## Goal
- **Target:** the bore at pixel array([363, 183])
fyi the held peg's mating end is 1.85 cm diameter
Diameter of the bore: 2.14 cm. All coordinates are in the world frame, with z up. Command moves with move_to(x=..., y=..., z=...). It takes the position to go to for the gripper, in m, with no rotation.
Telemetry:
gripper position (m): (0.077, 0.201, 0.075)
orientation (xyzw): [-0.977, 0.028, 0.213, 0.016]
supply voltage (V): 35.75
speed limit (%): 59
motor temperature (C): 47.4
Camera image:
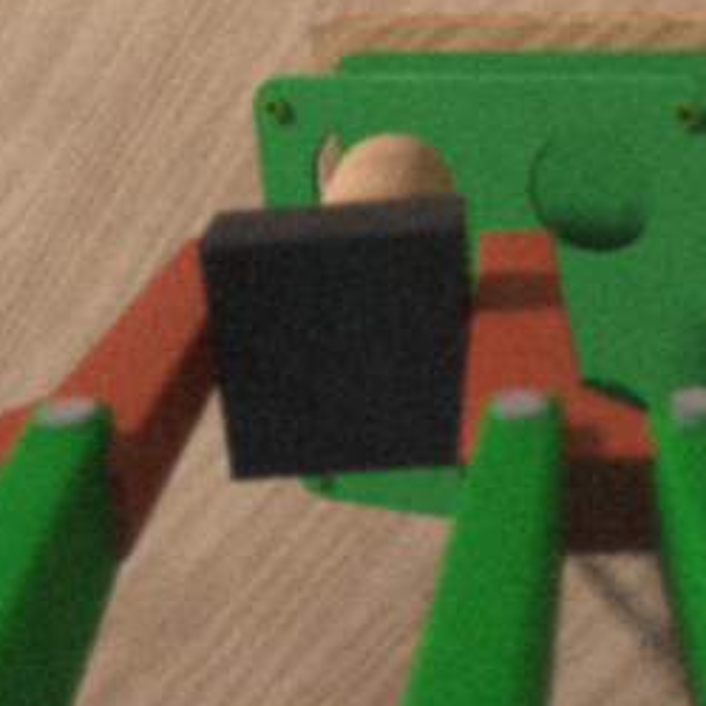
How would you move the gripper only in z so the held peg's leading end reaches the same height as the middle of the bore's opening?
move_to(x=0.077, y=0.201, z=0.049)
